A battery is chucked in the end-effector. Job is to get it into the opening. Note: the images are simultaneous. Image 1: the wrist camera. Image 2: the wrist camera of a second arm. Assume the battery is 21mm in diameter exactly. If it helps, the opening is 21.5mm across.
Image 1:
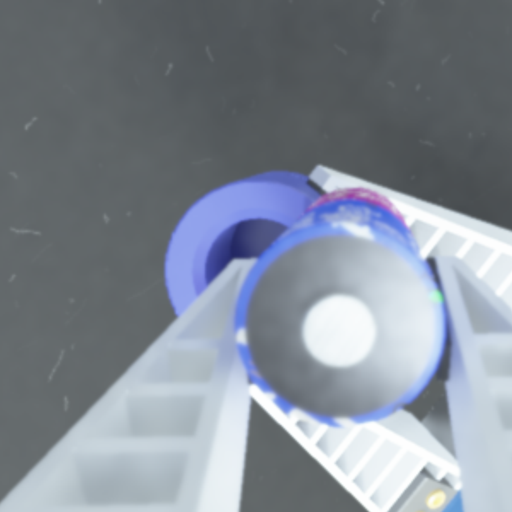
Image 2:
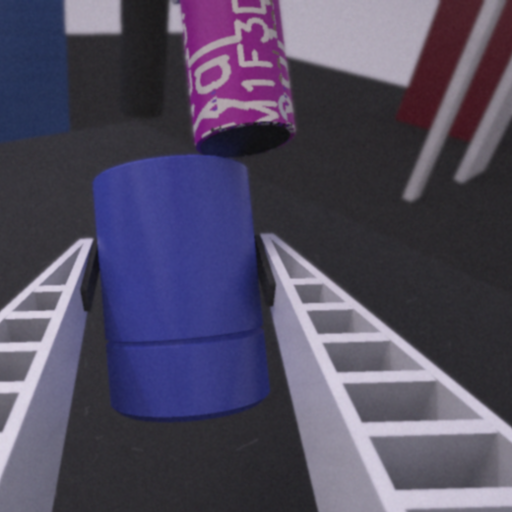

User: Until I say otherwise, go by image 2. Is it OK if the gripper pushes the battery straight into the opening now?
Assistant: Not yet. Move the battery 17.2 mm left and 9.1 mm to the far side. Then push it straight in.
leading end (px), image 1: (353, 243)
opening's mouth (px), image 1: (258, 274)
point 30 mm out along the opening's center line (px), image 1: (235, 306)
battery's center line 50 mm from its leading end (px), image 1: (345, 292)
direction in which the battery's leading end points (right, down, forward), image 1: [0.02, -0.22, 0.98]
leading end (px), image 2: (244, 143)
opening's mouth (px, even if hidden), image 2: (170, 178)
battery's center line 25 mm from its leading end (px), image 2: (231, 30)
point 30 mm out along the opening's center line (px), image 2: (158, 55)
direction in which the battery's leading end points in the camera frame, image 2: [0.10, 0.99, -0.07]
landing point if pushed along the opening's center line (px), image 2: (246, 159)
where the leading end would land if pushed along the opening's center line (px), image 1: (354, 241)
